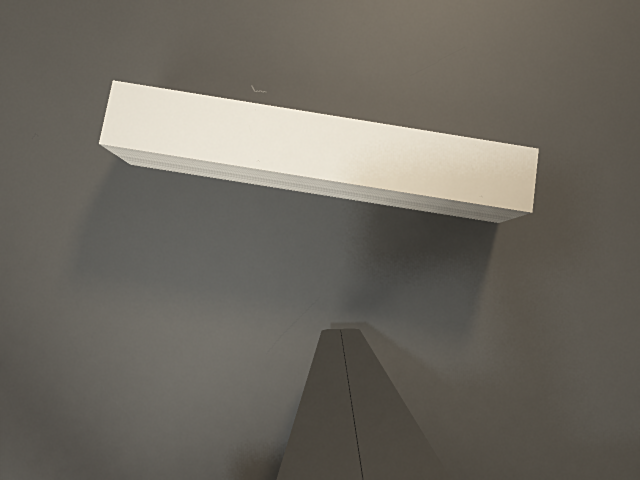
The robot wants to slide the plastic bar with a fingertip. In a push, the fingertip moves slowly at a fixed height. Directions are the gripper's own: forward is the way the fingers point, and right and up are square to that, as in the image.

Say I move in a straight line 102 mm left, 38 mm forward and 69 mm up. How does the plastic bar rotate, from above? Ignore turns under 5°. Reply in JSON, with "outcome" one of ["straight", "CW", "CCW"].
{"outcome": "straight"}
